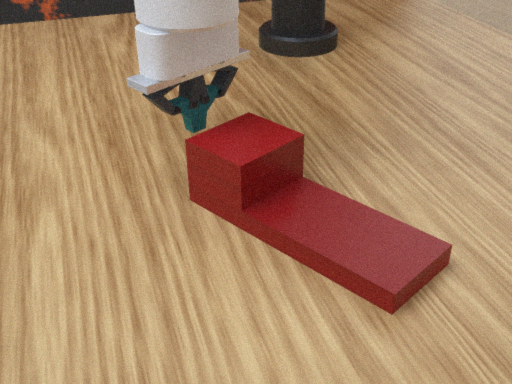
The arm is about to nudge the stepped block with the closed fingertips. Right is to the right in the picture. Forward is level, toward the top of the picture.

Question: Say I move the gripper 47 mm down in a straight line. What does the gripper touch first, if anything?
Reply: The table
